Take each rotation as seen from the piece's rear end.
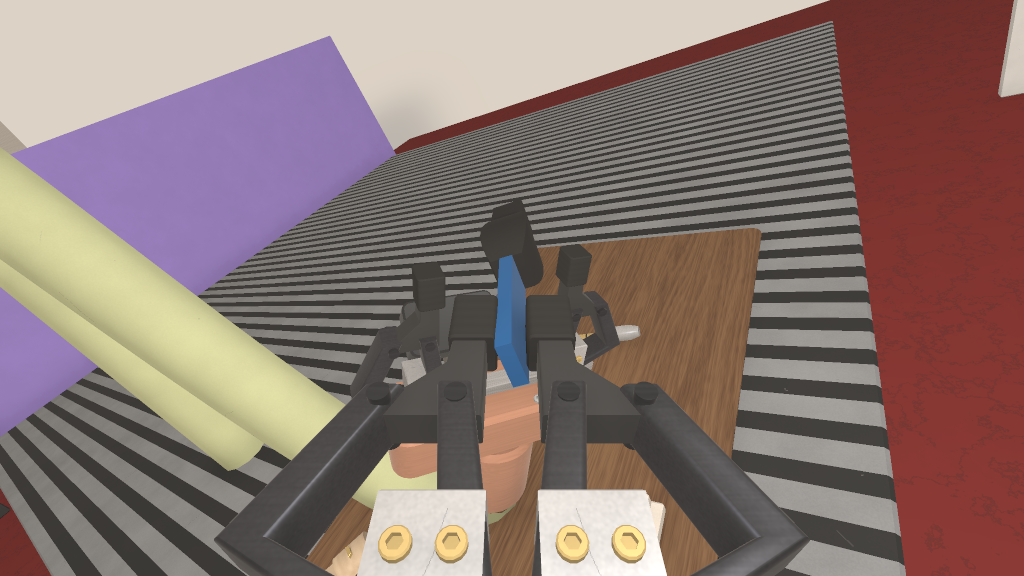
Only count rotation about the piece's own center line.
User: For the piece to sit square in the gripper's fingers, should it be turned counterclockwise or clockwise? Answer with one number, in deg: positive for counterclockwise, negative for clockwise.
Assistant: -19.0
